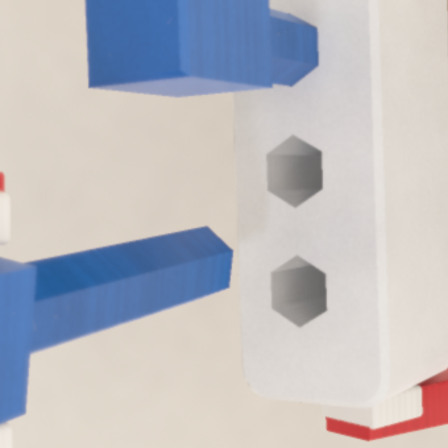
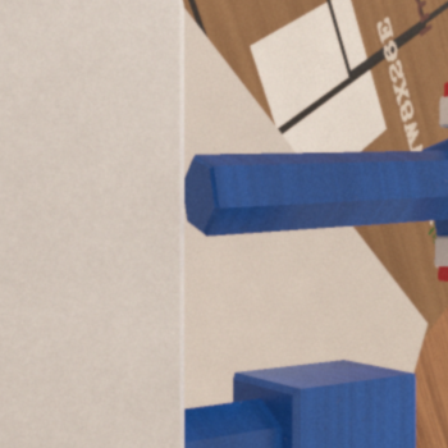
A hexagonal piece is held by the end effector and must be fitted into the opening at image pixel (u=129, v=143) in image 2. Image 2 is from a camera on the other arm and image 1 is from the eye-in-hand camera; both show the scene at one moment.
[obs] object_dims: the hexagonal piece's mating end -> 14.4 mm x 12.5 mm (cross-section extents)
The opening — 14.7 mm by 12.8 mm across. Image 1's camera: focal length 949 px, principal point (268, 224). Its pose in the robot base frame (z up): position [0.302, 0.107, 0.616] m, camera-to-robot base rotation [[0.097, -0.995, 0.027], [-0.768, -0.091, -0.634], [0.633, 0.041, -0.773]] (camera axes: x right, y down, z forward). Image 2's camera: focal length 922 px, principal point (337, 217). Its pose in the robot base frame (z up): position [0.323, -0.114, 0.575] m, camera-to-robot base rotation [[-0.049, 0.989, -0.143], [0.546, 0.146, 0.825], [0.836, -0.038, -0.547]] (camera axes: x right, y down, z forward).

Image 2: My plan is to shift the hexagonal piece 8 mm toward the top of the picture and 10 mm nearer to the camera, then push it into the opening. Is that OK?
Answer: Not yet. Tilt the hexagonal piece's back end 3° toward the bottom of the picture and 3° further from the camera, pivoting on its tip. Roll it 11° anticlockwise, as seen from its back end. Then make that move, and slide it straight in.
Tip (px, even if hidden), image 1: (204, 262)
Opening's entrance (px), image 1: (298, 291)
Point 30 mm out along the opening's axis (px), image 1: (213, 310)
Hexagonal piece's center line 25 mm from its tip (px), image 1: (126, 283)
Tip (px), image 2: (197, 195)
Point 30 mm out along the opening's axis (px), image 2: (294, 152)
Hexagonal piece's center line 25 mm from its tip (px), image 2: (320, 190)
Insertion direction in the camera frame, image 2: [-0.80, 0.00, -0.60]
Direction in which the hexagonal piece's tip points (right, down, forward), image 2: [-0.83, 0.05, -0.56]
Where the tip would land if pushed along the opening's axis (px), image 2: (101, 193)
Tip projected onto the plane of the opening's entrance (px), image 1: (252, 255)
